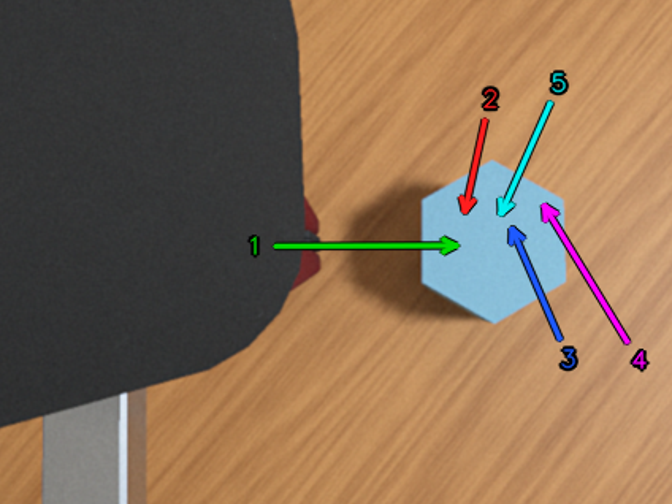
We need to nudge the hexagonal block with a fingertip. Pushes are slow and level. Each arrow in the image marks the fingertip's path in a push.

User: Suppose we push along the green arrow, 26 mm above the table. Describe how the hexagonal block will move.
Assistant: It slides along with almost no turn.
